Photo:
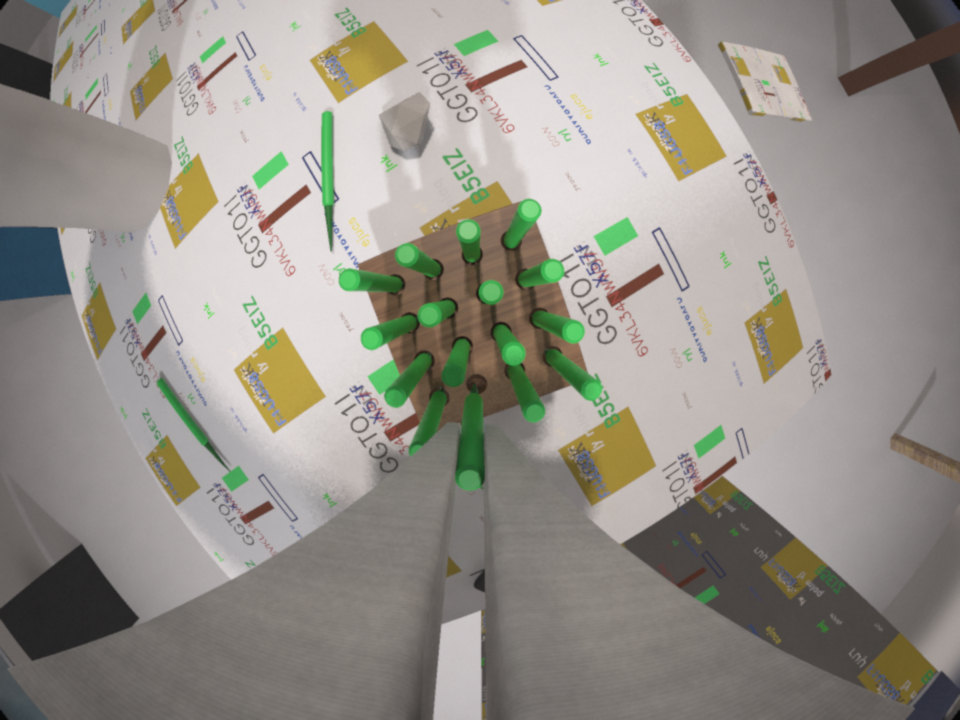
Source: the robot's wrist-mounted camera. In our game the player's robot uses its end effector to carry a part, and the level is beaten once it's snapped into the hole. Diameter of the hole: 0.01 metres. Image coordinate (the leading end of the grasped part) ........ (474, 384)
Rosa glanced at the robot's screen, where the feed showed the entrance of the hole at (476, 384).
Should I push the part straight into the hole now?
Yes. It's lined up and straight, so slide it straight in.
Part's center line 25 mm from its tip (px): (473, 399)
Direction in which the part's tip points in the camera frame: [0.00, -0.18, 0.98]
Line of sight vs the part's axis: 14.1°
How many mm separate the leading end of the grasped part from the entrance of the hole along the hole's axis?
Can't tell exactly from nearly end-on: probably 0 to 14 mm. A look from the side would help.
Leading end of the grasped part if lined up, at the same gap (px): (476, 385)
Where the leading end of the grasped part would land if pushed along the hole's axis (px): (474, 382)
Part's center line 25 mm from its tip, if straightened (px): (473, 398)
